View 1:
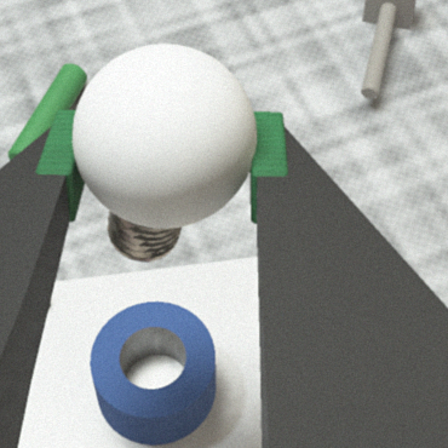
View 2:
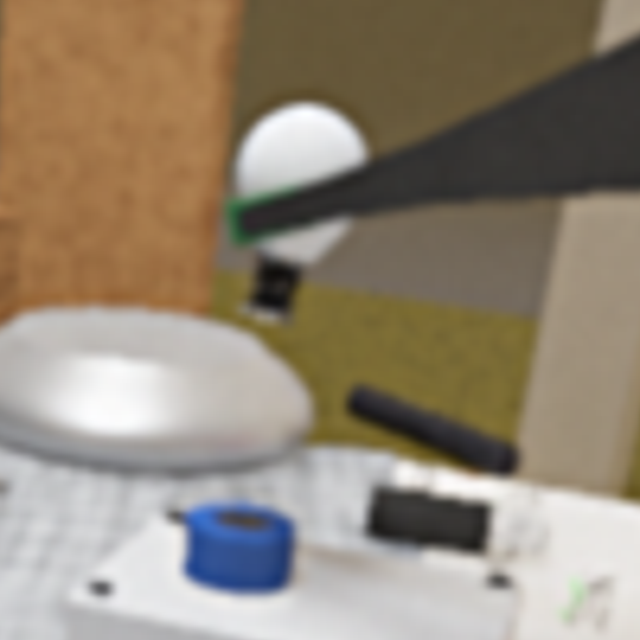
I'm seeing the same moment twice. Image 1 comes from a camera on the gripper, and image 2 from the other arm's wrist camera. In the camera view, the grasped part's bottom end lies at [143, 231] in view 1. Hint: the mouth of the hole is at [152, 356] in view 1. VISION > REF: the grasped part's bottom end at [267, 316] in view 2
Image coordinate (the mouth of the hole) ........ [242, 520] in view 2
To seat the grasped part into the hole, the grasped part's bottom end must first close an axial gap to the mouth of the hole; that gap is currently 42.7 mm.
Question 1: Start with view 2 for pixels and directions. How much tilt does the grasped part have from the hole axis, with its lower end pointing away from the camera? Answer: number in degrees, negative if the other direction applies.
-8
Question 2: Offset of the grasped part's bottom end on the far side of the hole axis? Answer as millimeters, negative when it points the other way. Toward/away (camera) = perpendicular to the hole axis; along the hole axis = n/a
1.0
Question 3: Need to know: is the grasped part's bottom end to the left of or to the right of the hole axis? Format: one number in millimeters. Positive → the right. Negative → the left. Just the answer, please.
0.0
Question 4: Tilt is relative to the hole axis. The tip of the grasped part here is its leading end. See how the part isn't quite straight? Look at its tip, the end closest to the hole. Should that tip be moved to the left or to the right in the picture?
Right
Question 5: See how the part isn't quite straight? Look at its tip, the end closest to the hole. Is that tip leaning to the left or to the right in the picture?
Left
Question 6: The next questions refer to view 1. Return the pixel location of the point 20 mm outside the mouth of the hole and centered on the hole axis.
[146, 304]
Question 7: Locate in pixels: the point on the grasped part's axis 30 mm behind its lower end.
[167, 123]
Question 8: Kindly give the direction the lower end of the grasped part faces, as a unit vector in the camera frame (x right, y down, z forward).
[-0.17, 0.60, 0.78]
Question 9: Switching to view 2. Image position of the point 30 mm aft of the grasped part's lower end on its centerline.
[307, 163]
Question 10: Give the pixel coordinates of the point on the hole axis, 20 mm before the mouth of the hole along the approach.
[253, 428]
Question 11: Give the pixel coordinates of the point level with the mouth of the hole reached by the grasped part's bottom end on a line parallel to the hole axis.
[242, 518]
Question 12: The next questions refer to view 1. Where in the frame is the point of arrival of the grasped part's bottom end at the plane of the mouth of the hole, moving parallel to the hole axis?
[157, 354]
